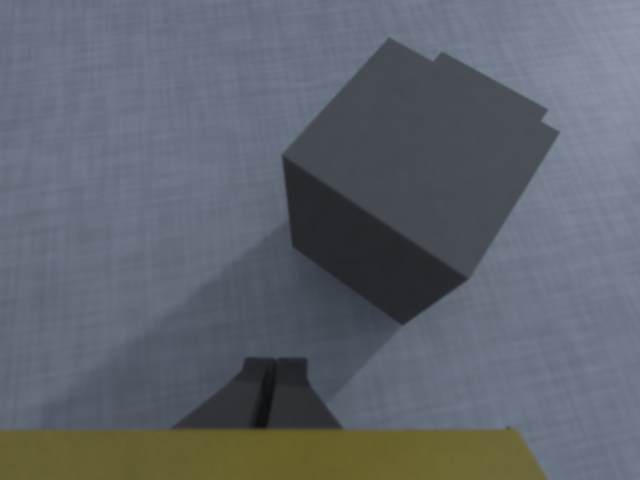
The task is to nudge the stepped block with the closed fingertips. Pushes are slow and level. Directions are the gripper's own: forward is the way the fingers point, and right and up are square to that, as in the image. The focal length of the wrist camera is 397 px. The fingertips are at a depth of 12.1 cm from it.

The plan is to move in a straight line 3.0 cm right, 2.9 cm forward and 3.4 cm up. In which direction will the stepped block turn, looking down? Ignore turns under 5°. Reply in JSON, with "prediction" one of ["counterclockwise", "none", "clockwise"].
{"prediction": "none"}

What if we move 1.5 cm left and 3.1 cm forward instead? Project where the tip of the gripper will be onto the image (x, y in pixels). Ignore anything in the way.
(244, 314)
